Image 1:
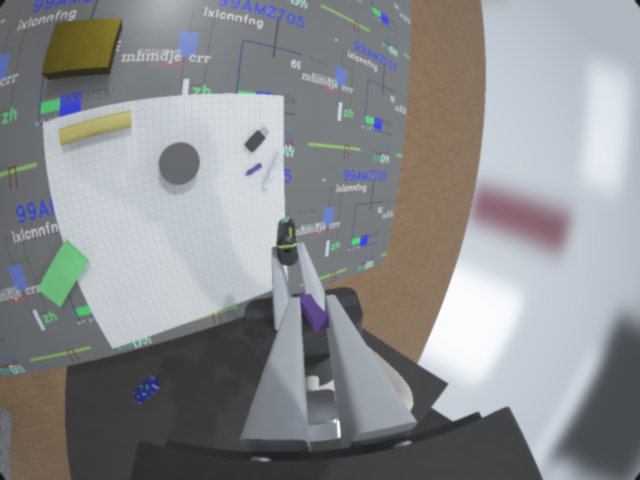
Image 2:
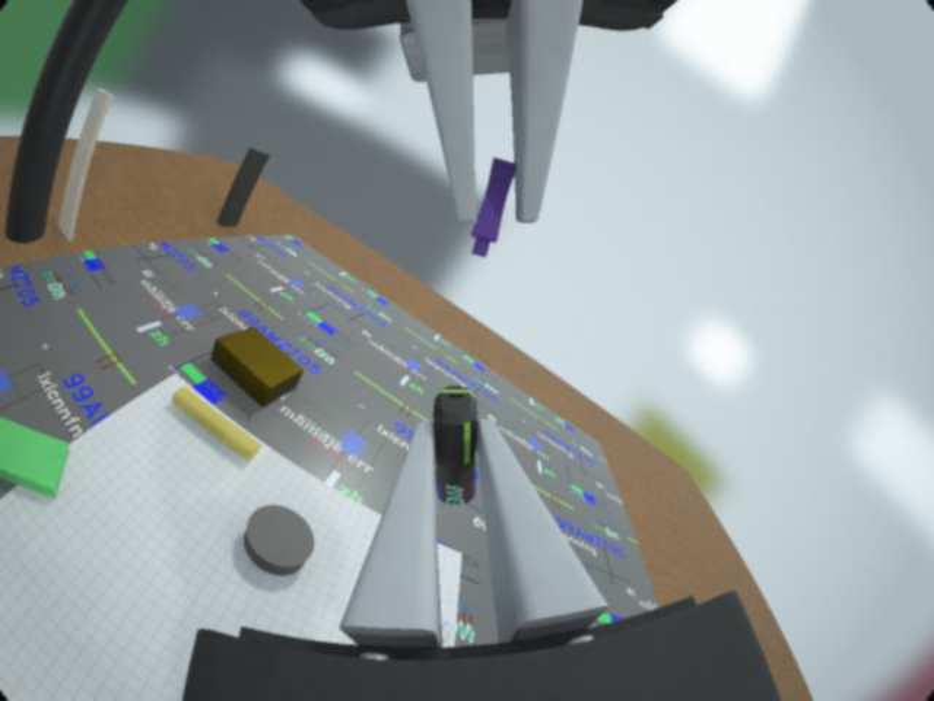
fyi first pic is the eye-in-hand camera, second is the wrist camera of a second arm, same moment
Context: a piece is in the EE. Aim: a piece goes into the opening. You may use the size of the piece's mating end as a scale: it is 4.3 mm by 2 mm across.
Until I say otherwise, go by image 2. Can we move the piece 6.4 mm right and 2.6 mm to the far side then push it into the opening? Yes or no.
No. That move goes the wrong way. Tilt the piece's back end 15° left and 13° to the near side, pivoting on its tip. Turn it 2° counterclockwise, as seen from its back end. Shift the piece 6.4 mm left and 2.6 mm to the far side. Then slide it straight in.
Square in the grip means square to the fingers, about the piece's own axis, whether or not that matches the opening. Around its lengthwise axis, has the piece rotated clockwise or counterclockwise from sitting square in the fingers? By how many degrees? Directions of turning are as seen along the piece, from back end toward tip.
Unclear from this view: somewhere between 5° clockwise and 36° counterclockwise. A closer look or another angle would help.
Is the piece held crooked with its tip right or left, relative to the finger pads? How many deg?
Left, 17°
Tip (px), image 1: [301, 296]
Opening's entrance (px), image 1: [287, 251]
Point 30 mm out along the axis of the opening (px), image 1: [287, 277]
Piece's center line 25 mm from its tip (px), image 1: [319, 320]
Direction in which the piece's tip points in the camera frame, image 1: [-0.37, -0.20, 0.91]
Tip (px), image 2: [478, 255]
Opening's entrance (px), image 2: [455, 396]
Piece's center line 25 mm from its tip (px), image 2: [502, 173]
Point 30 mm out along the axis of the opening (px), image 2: [455, 304]
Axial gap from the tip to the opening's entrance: 44.5 mm
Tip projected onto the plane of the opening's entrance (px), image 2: [476, 400]
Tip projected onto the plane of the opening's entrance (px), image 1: [297, 253]
